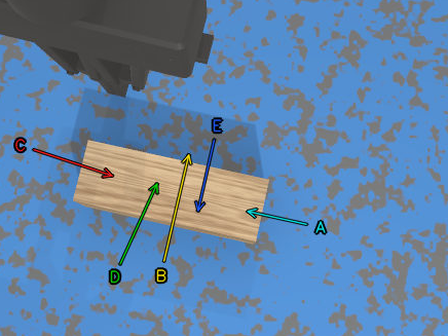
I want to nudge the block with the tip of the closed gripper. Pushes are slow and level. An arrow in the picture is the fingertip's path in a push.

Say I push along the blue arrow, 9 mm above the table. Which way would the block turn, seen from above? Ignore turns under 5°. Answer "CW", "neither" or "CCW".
CW
